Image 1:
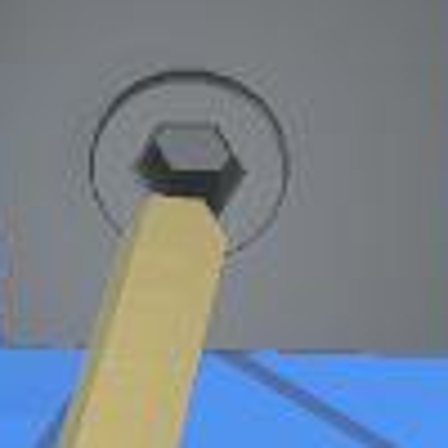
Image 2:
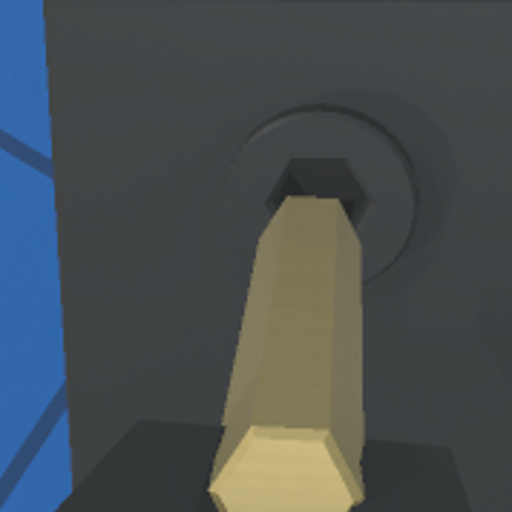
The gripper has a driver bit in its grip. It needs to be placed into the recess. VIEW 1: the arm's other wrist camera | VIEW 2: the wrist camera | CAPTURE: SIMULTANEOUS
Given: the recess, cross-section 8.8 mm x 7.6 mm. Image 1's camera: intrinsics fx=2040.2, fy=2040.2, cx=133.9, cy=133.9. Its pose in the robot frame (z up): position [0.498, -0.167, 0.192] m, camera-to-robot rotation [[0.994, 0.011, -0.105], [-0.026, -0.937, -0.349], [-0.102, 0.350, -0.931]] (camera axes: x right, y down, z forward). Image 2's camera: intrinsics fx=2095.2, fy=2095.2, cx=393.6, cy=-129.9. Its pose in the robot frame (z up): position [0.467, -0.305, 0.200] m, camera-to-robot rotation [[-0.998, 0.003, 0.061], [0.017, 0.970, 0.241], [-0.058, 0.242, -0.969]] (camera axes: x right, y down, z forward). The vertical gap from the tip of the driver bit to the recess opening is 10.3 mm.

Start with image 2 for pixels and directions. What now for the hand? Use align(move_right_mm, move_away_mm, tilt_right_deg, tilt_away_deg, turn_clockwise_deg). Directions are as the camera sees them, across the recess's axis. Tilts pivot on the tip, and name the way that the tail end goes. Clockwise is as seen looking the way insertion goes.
align(0.2, 1.2, -2, 12, -4)
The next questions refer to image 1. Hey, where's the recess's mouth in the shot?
(187, 171)
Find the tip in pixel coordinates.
(177, 231)
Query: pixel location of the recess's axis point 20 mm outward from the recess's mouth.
(167, 266)
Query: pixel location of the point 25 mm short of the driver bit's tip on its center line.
(122, 426)
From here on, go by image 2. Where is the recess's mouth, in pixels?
(321, 204)
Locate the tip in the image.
(310, 239)
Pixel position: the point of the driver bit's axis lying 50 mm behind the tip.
(292, 426)
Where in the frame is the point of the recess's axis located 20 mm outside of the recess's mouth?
(297, 304)
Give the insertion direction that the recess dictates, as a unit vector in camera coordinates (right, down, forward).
[0.06, -0.24, 0.97]
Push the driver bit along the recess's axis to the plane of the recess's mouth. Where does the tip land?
(321, 191)
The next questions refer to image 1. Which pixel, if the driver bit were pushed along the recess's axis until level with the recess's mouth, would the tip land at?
(186, 184)
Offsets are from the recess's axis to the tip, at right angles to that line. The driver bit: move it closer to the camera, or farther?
Closer
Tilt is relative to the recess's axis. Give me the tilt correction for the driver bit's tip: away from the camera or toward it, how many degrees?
Away from the camera, 11.9°
